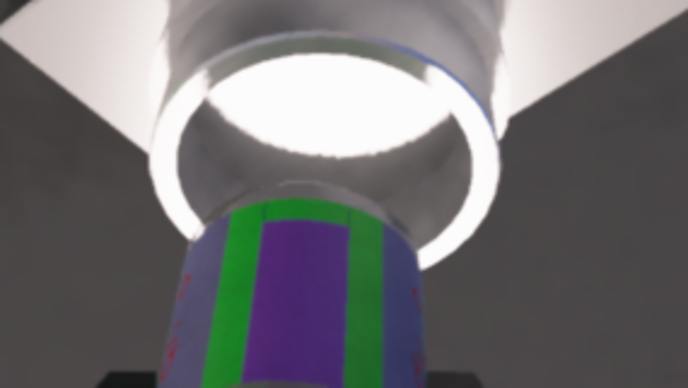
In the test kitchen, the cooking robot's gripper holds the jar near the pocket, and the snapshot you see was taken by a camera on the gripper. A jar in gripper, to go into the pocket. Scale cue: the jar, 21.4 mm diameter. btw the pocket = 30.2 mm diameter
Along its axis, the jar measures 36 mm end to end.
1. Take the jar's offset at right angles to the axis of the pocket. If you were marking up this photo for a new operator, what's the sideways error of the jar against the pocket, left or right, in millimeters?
Left, 1 mm
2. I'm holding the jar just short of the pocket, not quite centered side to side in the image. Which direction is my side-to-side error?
Leftward.
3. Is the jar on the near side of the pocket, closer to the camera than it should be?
No
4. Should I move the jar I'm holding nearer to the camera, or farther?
I should move it nearer.
